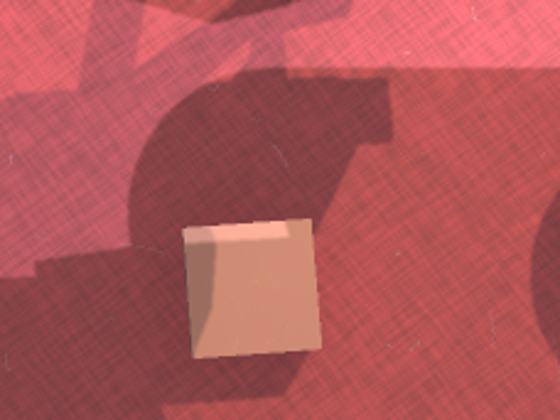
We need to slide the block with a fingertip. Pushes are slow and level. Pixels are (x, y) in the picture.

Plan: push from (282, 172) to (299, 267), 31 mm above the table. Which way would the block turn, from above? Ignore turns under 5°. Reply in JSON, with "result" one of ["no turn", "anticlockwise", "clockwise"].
{"result": "clockwise"}
